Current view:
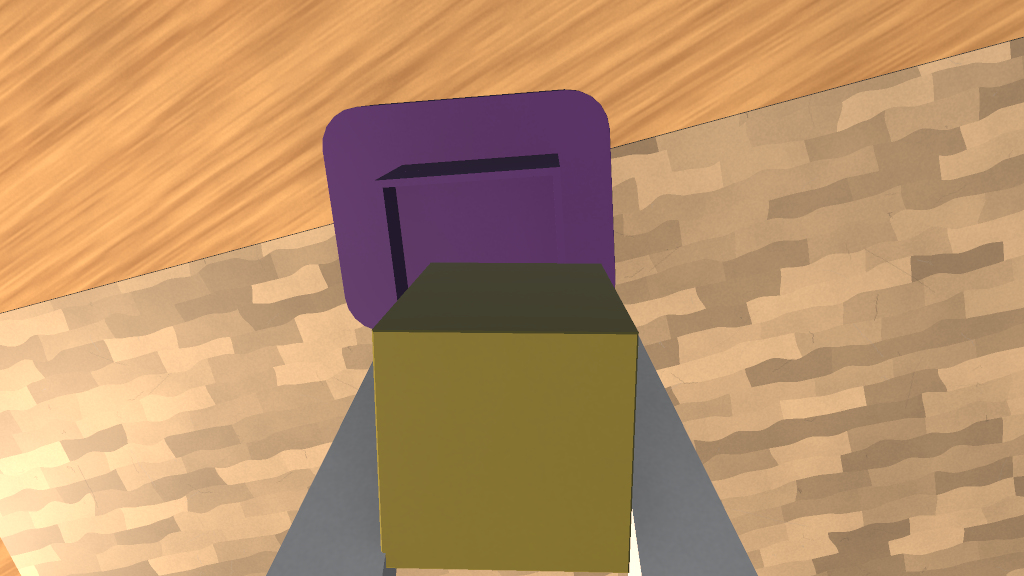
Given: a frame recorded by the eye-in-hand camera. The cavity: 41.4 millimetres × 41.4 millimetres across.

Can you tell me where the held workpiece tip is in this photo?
(515, 344)

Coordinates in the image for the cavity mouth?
(474, 264)

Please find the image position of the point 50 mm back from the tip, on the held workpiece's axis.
(506, 440)

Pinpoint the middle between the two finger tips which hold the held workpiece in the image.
(512, 346)

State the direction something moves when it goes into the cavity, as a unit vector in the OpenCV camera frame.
[0.05, -0.28, 0.96]

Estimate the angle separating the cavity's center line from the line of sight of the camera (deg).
16 degrees

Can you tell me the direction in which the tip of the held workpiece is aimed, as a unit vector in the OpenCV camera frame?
[0.03, -0.20, 0.98]

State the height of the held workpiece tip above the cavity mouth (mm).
26 mm

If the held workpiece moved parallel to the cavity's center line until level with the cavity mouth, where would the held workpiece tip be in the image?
(519, 307)

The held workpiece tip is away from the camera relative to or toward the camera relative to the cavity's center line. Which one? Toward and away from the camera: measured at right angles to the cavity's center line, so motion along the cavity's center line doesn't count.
away

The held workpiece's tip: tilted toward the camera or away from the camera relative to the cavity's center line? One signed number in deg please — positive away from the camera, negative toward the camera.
+5

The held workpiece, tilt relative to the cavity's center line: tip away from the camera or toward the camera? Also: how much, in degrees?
away, 5 degrees

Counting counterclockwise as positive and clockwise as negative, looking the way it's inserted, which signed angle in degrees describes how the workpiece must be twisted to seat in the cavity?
4°

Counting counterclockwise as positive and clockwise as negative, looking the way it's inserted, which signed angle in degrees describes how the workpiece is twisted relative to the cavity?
-4°
